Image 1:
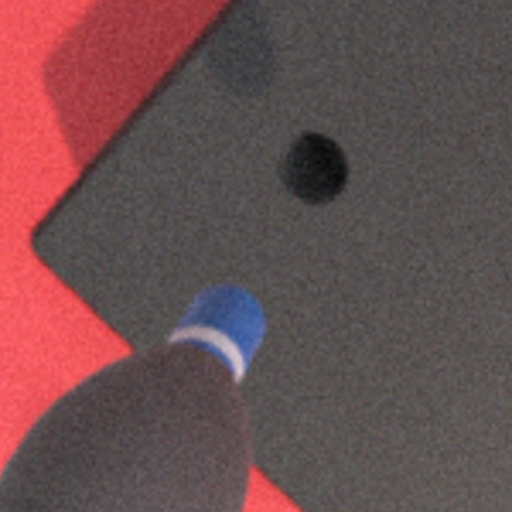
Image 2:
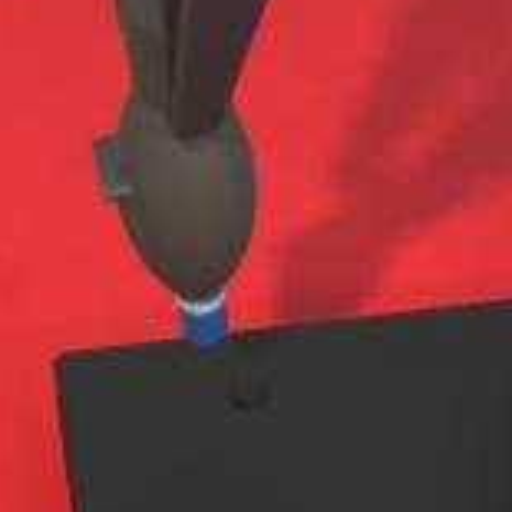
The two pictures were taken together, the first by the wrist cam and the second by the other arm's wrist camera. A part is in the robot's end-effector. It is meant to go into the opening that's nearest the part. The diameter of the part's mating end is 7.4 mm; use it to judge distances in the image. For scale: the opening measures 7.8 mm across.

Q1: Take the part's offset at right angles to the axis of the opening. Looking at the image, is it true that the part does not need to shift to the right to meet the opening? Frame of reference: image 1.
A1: No
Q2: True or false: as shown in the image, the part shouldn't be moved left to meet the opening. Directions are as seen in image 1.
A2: True
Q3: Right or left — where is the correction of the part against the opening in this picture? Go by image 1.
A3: Right
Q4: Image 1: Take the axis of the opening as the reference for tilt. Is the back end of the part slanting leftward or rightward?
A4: It slants rightward.
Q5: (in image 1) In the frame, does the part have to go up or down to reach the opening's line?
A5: It has to go up in the frame.
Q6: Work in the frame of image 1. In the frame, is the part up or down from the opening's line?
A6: It's down from the line in the frame.
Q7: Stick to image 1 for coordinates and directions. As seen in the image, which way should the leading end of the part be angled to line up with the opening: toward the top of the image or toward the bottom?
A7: bottom
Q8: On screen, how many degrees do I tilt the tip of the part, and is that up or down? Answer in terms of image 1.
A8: 13.8°, down
